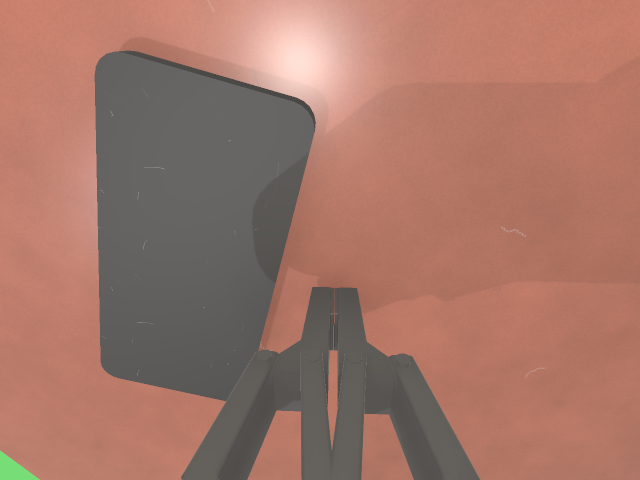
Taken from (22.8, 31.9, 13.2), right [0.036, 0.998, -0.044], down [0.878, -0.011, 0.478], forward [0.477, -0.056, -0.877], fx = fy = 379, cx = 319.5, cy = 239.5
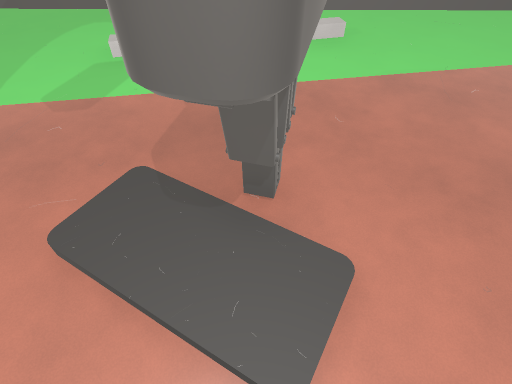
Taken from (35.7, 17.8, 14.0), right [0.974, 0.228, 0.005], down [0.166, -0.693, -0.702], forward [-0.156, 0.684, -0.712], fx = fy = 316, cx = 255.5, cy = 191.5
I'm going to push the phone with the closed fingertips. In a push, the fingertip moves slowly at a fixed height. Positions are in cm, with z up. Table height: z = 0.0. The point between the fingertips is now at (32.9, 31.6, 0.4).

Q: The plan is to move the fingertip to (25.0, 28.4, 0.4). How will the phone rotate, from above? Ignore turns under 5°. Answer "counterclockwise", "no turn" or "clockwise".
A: counterclockwise

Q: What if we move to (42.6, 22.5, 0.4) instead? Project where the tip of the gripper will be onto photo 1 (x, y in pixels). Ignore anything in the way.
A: (174, 443)

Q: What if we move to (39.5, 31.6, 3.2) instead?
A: (336, 463)
